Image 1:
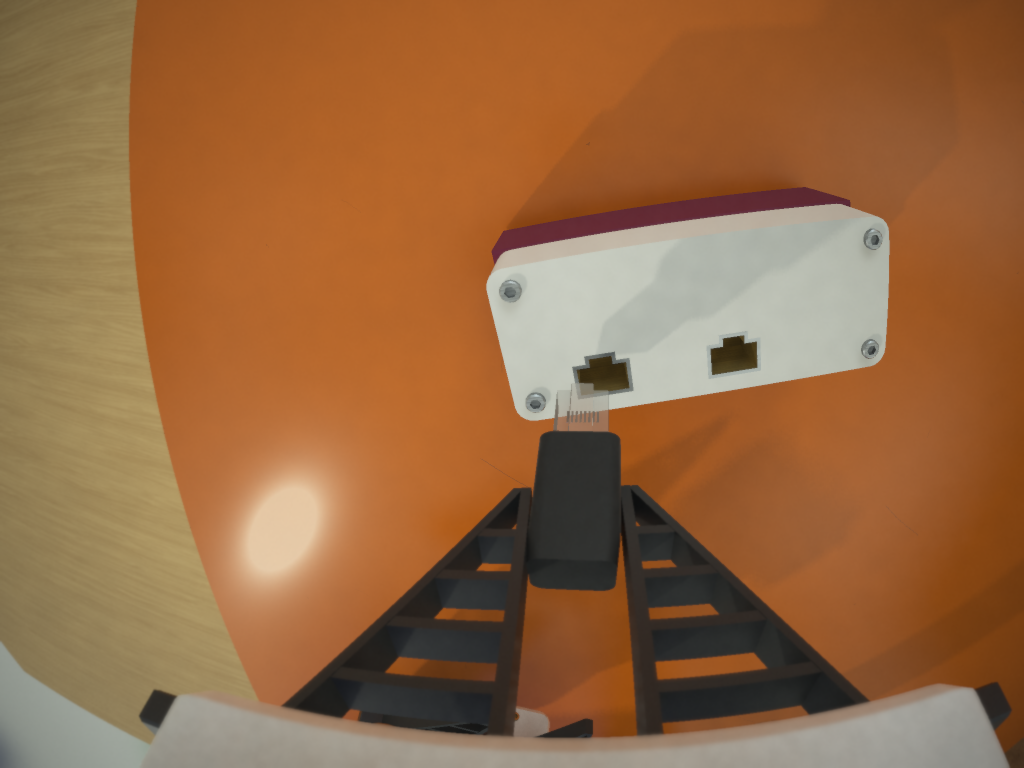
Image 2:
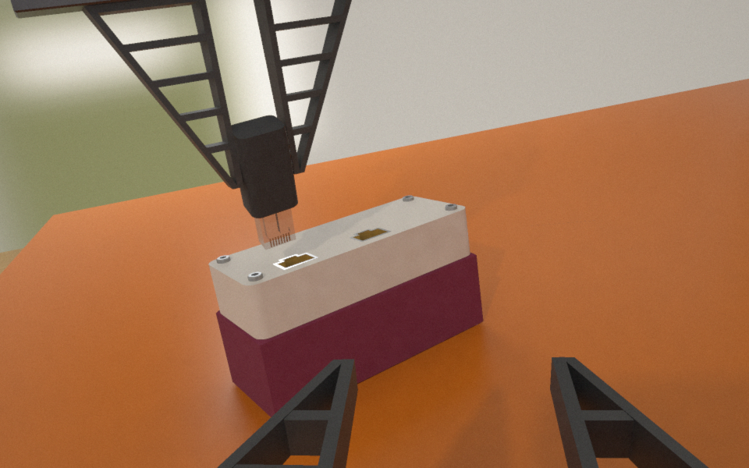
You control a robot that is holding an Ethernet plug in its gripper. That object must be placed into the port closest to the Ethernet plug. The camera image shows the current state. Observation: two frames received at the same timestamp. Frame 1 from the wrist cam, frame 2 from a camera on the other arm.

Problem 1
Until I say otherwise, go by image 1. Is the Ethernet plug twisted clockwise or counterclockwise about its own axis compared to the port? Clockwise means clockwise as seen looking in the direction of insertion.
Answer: Clockwise
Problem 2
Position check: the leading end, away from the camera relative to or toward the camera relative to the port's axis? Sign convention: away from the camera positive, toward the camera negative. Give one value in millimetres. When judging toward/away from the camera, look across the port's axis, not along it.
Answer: 0.1
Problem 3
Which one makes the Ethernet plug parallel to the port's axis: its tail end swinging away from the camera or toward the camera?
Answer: Toward
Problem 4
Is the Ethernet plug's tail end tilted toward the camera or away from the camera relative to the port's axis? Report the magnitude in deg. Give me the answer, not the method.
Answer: Away, 17°
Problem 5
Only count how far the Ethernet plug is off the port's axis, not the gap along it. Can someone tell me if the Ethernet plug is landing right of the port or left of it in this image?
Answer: It's landing left of it.
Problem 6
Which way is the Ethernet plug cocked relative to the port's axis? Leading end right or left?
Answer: Right
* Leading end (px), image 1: [583, 399]
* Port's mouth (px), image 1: [603, 379]
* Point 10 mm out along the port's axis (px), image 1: [606, 398]
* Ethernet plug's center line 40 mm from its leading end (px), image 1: [573, 555]
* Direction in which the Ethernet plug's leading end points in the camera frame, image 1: [0.13, -0.69, 0.71]
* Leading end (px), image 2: [277, 240]
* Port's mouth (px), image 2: [295, 260]
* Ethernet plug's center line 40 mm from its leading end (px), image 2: [258, 138]
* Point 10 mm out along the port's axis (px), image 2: [290, 235]
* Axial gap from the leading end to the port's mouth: 9.5 mm
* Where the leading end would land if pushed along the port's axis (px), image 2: [282, 265]
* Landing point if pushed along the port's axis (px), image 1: [581, 381]
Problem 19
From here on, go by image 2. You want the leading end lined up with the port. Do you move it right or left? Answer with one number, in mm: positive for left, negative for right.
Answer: -5.0
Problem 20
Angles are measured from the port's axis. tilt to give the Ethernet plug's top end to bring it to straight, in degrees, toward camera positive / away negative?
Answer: -18°
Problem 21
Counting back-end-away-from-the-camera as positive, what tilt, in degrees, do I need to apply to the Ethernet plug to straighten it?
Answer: 18 degrees
